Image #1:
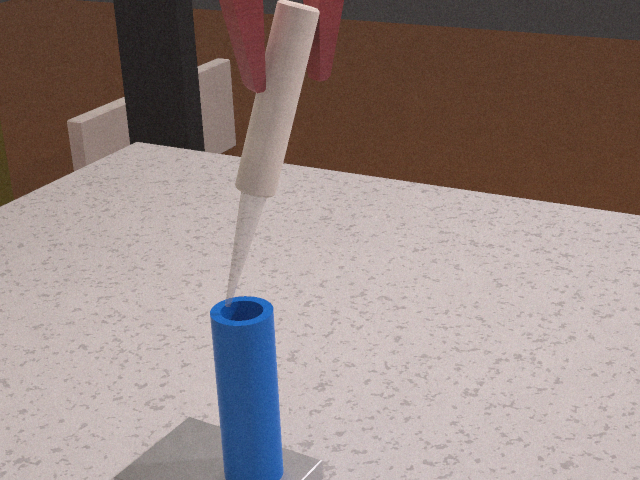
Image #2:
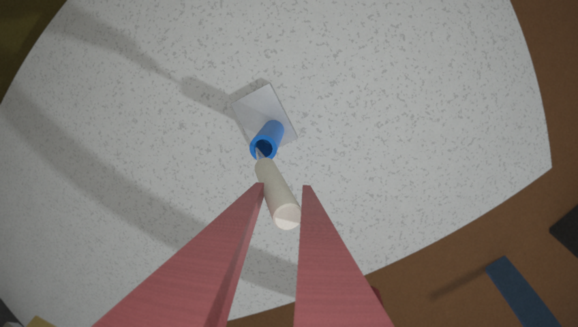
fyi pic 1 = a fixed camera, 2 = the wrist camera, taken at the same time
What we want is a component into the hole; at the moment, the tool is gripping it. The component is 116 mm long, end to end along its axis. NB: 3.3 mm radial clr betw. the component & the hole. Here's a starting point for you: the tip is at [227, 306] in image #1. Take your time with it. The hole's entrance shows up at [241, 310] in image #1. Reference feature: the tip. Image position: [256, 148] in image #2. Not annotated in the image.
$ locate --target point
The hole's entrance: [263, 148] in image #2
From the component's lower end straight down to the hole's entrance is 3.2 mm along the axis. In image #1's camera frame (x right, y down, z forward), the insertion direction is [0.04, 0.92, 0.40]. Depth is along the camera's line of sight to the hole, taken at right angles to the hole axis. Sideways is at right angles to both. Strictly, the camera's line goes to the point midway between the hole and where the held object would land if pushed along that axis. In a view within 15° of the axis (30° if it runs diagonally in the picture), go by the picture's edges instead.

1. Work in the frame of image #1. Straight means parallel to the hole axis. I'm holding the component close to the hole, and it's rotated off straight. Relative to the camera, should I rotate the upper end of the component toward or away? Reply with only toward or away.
toward
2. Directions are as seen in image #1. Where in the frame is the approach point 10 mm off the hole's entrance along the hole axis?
[240, 287]
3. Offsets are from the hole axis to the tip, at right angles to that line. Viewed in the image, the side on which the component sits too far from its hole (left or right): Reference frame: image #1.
Left
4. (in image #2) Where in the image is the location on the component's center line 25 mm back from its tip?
[260, 157]
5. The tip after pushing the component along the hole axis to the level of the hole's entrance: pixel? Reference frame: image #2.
[257, 147]
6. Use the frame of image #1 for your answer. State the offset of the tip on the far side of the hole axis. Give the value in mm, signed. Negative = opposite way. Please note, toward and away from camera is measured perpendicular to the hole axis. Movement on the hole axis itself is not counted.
-1.5
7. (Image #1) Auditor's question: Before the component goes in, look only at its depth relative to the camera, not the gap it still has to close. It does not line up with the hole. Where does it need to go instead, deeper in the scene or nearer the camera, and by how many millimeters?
Deeper in the scene, 1.5 mm
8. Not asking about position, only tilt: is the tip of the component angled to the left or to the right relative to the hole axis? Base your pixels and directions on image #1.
left
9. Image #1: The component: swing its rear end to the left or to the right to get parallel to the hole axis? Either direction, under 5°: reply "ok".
left
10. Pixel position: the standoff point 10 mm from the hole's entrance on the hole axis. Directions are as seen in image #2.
[261, 151]
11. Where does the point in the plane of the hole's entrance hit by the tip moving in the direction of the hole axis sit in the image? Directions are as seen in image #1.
[228, 313]
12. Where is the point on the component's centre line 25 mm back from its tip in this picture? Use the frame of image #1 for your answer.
[242, 244]
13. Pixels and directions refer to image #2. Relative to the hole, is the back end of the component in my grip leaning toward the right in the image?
Yes
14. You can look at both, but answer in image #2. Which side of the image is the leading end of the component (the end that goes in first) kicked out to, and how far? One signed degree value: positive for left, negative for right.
16°
